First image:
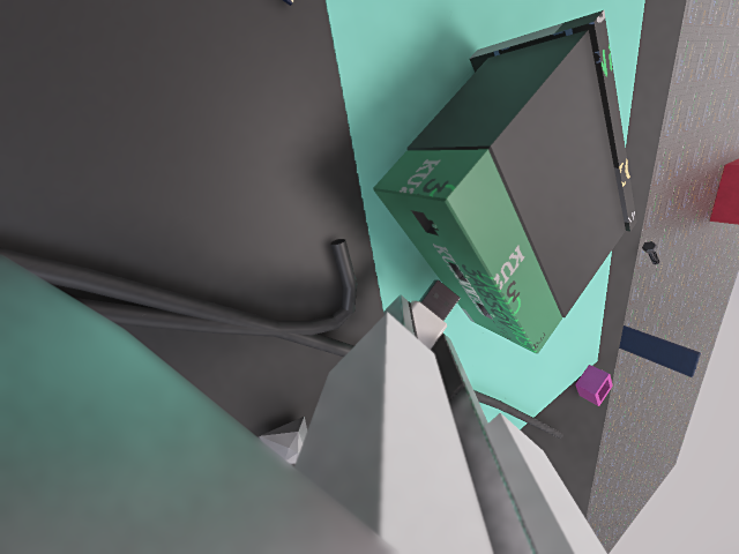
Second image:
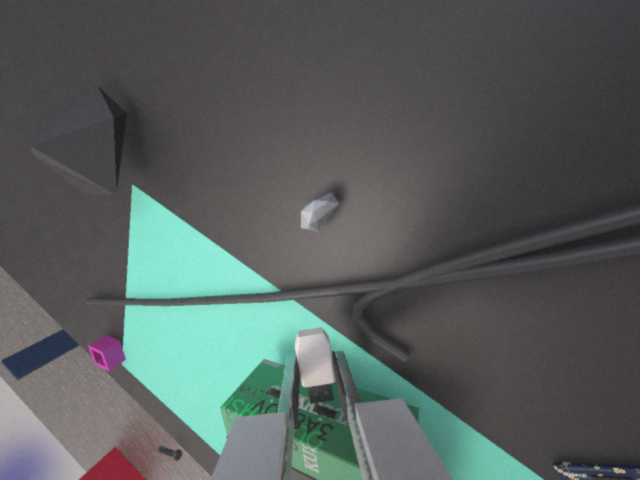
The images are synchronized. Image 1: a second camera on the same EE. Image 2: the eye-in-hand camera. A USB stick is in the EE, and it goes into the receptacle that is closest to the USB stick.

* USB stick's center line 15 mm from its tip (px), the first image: (425, 318)
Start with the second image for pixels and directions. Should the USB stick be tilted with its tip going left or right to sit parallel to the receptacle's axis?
Left
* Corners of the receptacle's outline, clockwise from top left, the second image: (316, 403), (337, 411), (333, 419), (311, 411)
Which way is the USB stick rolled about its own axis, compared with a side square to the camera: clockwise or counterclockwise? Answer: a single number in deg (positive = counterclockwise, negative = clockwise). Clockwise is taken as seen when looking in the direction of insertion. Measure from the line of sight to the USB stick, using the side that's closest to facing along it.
-3
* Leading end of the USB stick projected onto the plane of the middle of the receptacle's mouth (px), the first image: (459, 273)
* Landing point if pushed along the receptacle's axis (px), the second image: (322, 410)
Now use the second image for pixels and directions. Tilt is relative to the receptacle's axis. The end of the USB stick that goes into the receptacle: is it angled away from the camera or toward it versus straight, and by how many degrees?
Toward the camera, 2°
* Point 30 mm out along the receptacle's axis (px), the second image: (320, 364)
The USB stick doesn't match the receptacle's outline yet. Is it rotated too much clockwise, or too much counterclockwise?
It's rotated too much counterclockwise.
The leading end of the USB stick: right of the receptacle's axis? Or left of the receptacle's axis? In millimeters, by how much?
Left, 0.9 mm
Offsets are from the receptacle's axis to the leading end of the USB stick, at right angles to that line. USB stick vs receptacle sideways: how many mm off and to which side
0.9 mm, left
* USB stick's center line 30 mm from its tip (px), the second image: (313, 349)
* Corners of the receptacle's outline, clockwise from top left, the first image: (447, 261), (456, 264), (468, 282), (459, 279)
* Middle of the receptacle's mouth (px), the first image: (458, 272)
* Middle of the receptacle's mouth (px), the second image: (324, 411)
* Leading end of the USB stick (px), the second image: (321, 398)
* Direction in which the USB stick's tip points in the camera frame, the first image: [0.61, -0.78, 0.14]
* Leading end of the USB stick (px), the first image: (447, 288)
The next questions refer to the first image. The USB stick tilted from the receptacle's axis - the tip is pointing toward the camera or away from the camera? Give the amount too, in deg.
Toward, 3°
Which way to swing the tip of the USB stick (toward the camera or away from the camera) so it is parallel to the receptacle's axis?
Away
